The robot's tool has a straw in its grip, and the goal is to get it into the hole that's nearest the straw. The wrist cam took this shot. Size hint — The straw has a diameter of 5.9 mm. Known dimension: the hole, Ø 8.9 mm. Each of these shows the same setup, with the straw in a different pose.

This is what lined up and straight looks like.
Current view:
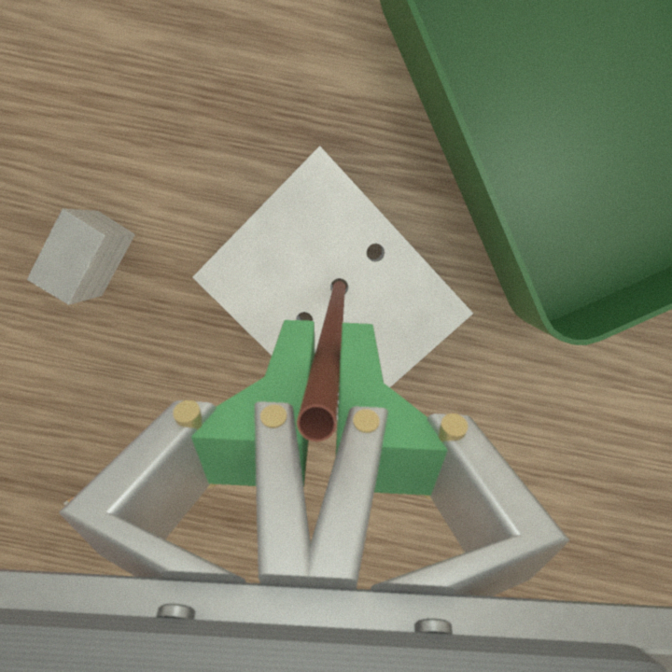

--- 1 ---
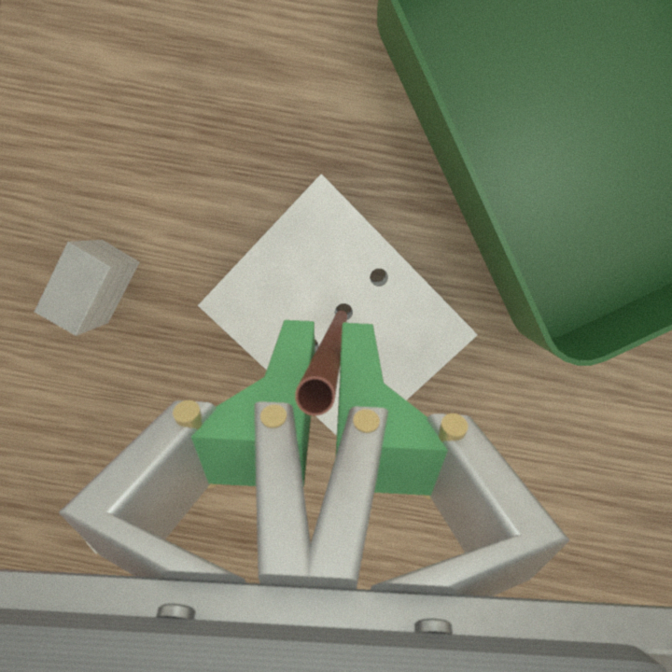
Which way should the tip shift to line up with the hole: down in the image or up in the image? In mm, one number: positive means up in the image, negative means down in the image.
2.0

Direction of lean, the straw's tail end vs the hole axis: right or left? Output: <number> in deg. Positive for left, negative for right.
0

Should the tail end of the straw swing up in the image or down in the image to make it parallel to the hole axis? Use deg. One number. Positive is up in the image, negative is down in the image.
-6

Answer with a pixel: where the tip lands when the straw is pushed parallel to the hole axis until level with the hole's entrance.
(341, 316)

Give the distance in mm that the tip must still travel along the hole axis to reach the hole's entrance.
Unclear from nearly end-on: probably 0 to 18 mm. A side view would help.

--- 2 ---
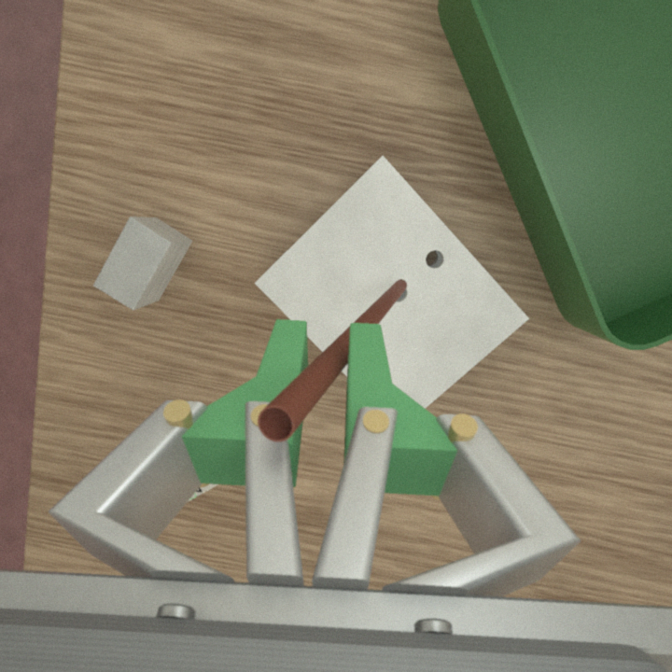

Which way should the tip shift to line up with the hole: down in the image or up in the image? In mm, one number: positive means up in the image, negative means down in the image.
-4.9

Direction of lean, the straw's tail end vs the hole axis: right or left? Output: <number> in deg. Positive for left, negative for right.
12

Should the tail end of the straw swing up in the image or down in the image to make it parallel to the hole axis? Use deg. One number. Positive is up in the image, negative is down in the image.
1

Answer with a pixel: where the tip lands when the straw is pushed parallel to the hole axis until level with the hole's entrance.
(399, 283)

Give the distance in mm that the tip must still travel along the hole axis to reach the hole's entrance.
Unclear from nearly end-on: probably 1 to 27 mm. A side view would help.

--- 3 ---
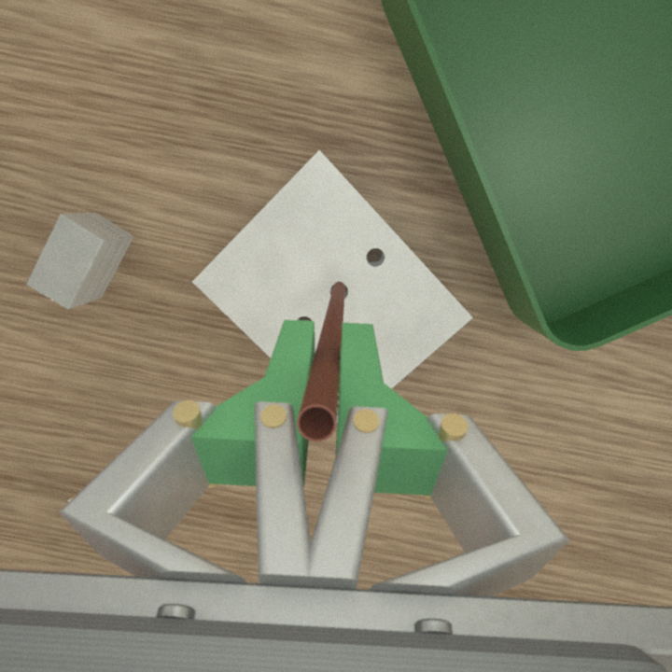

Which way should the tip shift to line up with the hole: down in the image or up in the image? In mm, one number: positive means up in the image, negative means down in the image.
-2.2

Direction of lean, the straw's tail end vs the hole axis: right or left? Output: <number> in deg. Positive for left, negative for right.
0

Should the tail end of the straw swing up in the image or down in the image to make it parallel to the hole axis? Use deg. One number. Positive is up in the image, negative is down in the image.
-2

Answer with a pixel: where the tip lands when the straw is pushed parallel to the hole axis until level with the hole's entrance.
(339, 287)

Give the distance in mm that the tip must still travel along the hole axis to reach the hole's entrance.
Unclear from nearly end-on: probably 0 to 17 mm. A side view would help.

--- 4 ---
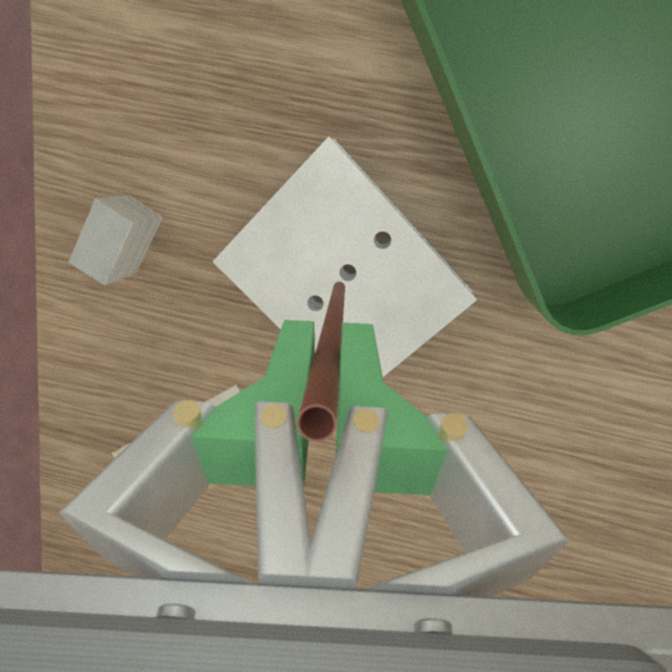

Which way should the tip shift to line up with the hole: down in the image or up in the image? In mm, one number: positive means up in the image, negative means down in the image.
4.0

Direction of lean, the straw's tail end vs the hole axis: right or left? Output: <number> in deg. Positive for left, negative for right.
-6

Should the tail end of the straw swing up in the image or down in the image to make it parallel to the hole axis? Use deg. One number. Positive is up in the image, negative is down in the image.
-6

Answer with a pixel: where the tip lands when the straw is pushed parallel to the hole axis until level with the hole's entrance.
(343, 280)

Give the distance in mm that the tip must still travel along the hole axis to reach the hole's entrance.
Unclear from nearly end-on: probably 7 to 34 mm. A side view would help.

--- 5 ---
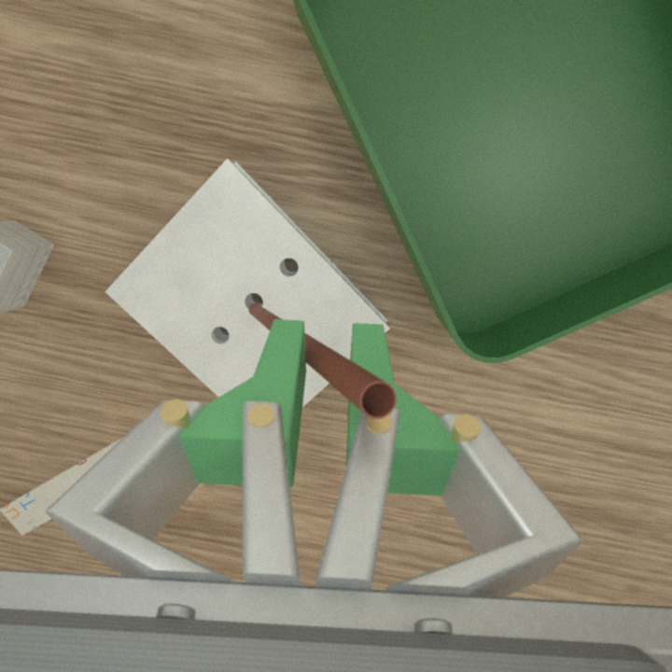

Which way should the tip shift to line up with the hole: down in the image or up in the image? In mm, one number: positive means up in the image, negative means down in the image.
3.5

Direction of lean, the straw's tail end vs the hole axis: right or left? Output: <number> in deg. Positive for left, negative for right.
-17

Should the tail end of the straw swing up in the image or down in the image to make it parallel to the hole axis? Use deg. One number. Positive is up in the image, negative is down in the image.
-7

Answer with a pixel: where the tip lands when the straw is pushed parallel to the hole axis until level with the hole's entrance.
(255, 309)

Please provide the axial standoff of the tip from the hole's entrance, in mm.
1.1

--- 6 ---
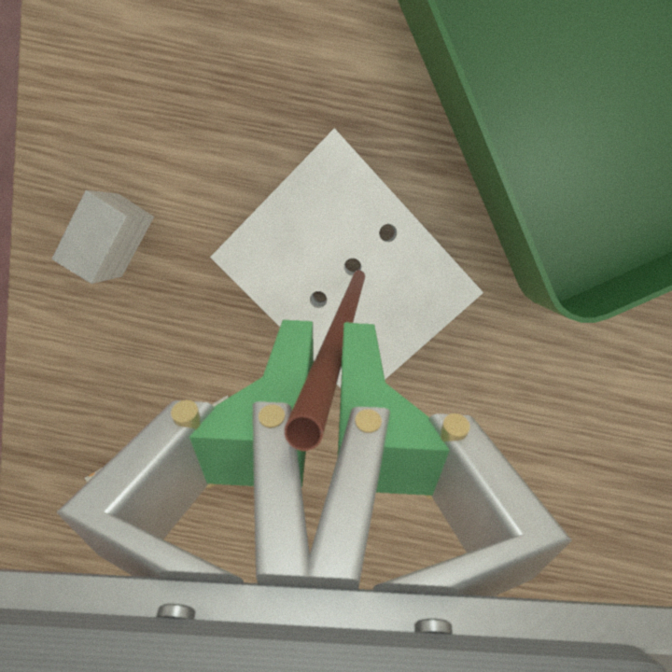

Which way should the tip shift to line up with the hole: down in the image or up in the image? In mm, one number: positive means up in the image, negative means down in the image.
3.6

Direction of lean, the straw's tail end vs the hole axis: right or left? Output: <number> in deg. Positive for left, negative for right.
3

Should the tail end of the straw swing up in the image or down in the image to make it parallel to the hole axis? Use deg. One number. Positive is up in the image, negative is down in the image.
2

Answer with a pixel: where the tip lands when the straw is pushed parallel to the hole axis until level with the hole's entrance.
(359, 274)

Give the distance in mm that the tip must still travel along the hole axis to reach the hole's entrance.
Unclear from nearly end-on: probably 2 to 28 mm. A side view would help.

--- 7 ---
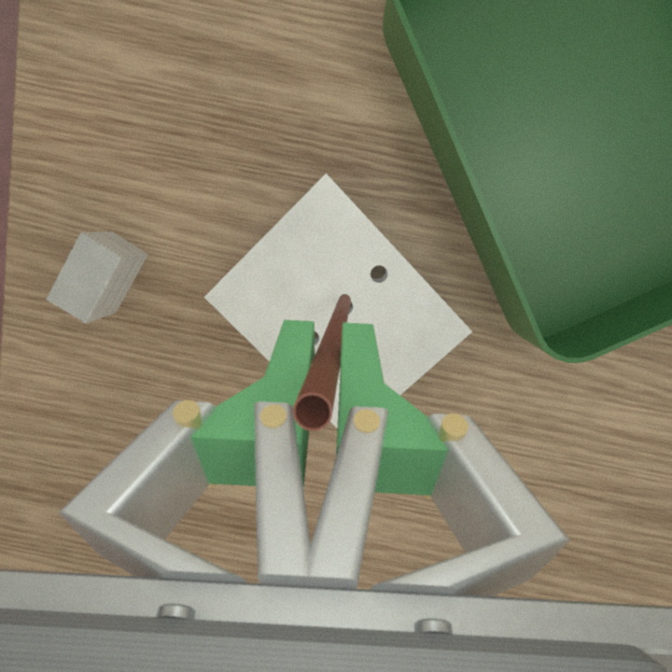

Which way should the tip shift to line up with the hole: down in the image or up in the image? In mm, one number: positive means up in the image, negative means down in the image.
-5.0

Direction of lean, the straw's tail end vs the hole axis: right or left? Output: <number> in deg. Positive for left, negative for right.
1

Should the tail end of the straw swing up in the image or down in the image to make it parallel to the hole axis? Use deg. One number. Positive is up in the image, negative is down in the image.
-3

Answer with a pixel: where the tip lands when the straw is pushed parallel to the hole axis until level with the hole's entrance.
(344, 297)

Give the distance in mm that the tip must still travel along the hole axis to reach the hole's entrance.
Unclear from nearly end-on: probably 2 to 28 mm. A side view would help.
